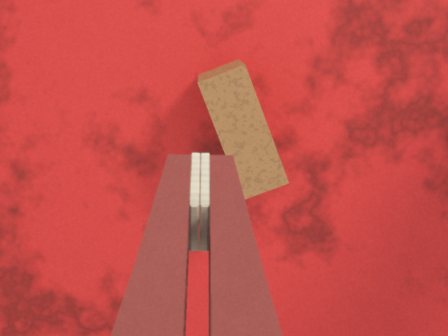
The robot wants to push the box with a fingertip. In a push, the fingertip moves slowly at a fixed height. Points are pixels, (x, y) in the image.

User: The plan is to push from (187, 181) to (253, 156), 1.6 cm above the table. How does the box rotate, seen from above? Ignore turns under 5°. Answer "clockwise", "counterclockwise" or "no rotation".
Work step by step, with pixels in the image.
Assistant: In the image, it goes mostly right.
The center of mass is at (240, 125). Projected to the push's height, it's at (239, 121).
The push's line passes below the center of mass.
Pushing right, below the center of mass, turns it counterclockwise.
Answer: counterclockwise
